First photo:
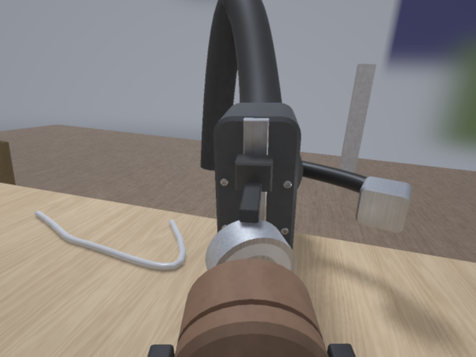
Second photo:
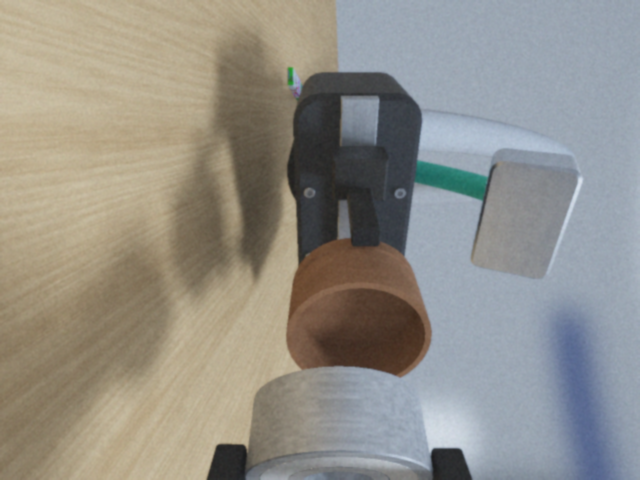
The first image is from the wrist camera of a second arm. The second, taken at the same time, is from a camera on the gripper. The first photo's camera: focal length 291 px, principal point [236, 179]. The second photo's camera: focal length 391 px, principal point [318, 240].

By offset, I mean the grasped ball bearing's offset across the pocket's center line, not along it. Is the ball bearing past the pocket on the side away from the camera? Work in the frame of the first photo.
Yes
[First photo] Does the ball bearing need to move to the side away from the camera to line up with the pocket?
No
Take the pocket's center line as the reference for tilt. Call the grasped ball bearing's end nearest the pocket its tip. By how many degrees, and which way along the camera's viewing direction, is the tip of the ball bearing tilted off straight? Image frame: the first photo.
2° away from the camera
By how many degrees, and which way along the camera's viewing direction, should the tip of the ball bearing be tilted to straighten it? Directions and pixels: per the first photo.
2° toward the camera
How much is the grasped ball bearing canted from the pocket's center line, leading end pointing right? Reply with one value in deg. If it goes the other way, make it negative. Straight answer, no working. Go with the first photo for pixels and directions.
+14
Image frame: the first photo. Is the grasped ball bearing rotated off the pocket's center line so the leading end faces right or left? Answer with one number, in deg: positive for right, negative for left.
+14
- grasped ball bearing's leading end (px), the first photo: [255, 275]
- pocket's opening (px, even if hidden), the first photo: [248, 309]
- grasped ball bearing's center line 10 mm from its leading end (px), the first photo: [249, 261]
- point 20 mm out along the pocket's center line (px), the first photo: [246, 271]
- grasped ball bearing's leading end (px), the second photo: [336, 405]
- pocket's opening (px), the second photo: [358, 340]
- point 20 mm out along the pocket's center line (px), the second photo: [363, 396]
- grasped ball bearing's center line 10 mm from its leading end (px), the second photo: [337, 449]
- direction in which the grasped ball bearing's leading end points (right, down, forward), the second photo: [0.01, -0.71, 0.70]
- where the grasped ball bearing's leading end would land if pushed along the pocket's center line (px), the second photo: [334, 330]
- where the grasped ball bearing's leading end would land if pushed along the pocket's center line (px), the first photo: [259, 324]
